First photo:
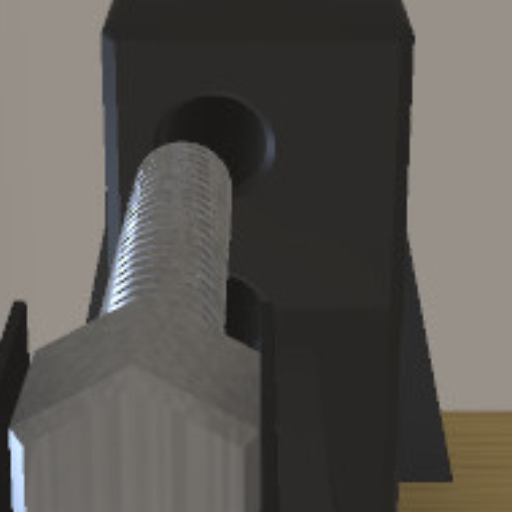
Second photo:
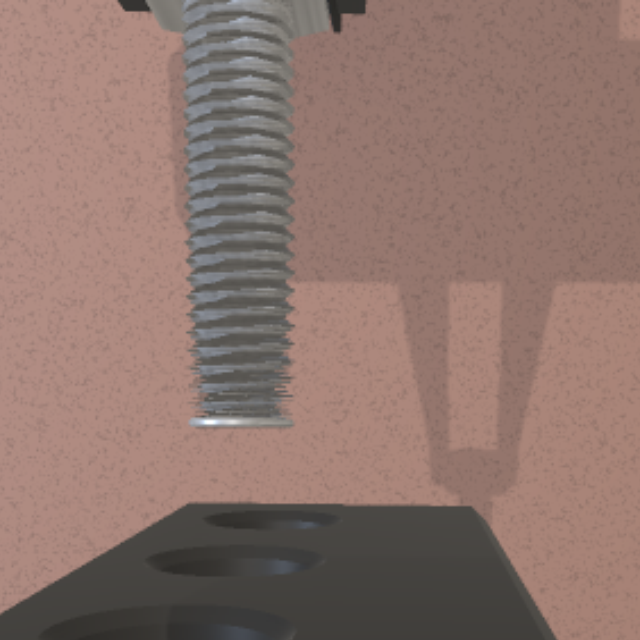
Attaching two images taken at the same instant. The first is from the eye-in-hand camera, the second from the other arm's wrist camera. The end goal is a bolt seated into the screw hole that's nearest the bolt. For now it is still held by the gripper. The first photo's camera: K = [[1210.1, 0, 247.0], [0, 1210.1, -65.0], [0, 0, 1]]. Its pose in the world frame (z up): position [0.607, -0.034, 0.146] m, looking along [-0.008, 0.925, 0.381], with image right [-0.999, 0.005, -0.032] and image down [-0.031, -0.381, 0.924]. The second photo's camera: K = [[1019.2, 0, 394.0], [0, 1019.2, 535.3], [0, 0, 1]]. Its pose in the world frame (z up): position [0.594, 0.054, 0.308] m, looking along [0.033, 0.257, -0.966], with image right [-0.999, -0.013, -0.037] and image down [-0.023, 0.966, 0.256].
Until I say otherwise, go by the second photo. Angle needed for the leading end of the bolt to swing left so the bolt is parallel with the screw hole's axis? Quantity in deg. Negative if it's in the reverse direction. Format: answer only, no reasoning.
0
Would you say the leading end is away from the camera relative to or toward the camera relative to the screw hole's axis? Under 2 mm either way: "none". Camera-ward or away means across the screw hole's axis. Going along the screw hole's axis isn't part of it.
none
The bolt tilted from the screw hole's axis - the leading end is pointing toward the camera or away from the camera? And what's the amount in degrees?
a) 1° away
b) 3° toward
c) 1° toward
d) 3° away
b
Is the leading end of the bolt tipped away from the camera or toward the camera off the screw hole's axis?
toward
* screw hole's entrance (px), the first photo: (213, 147)
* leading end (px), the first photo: (183, 185)
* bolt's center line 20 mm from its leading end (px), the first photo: (167, 287)
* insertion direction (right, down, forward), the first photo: [0.01, -0.28, 0.96]
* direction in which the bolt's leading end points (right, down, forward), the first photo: [0.01, -0.22, 0.97]
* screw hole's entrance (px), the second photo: (272, 519)
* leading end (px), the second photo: (242, 427)
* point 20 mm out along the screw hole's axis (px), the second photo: (271, 300)
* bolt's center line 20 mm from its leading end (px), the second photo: (239, 204)
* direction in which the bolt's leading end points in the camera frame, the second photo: [0.00, 1.00, 0.09]
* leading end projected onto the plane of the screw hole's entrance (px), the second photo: (243, 518)
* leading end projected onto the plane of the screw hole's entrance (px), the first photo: (187, 147)
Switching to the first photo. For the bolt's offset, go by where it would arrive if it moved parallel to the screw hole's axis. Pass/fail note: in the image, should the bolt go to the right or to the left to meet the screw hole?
To the right
